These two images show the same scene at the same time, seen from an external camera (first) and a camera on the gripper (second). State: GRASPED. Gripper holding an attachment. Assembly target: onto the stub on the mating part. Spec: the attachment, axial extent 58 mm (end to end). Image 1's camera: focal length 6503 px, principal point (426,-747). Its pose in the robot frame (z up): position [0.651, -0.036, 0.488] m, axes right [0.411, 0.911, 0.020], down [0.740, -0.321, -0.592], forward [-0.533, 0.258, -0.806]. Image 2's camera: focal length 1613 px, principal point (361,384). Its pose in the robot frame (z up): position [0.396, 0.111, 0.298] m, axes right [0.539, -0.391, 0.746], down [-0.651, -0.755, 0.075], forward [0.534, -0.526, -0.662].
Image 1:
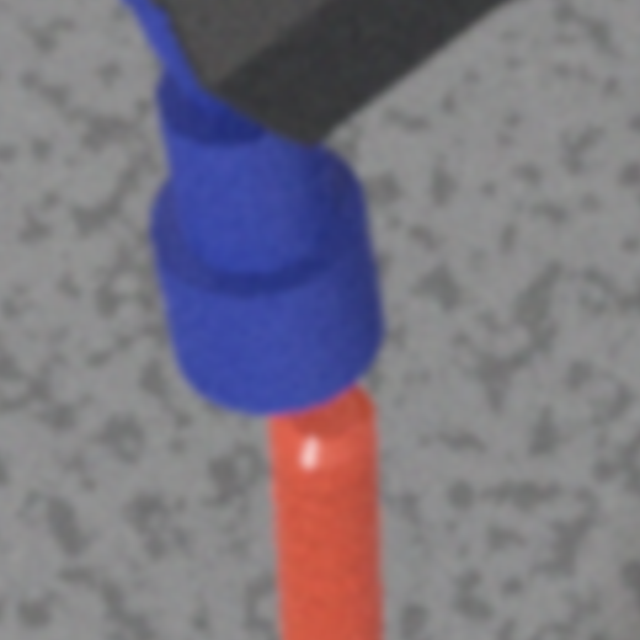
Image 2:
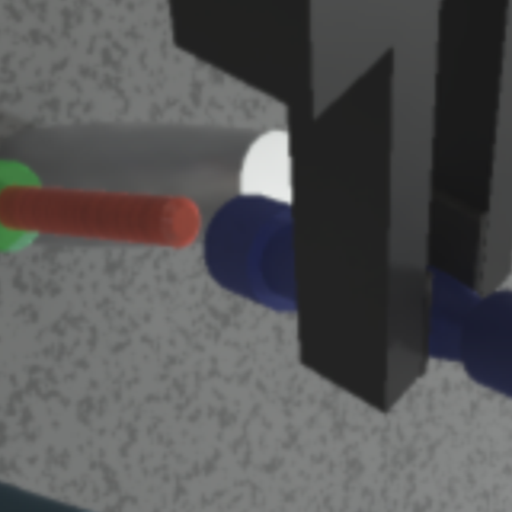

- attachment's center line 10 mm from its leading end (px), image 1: (257,213)
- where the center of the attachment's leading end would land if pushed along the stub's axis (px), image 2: (194,237)
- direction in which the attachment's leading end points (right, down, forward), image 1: [0.11, 0.77, 0.63]
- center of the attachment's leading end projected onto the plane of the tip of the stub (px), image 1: (285,425)
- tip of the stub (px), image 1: (322,409)
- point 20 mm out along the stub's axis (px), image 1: (312,220)
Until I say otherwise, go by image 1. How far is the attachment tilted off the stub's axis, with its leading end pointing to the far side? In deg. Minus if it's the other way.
-10
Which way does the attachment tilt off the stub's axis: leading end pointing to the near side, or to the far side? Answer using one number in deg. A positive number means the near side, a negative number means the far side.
10
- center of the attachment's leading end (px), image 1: (280,335)
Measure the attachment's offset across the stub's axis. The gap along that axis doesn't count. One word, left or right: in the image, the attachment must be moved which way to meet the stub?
right
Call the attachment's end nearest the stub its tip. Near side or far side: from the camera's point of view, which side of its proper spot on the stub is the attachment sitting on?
Near side
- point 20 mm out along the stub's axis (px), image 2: (297,232)
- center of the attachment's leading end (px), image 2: (246,243)
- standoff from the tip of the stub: 9.7 mm
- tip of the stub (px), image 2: (185,222)
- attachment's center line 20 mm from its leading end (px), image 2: (344,280)
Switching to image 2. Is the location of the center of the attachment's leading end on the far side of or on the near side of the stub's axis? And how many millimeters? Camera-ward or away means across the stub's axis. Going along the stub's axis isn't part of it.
1.5 mm to the far side
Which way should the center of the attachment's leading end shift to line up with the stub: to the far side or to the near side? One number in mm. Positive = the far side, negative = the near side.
-1.5
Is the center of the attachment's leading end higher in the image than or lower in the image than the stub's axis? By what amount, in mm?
1.7 mm lower
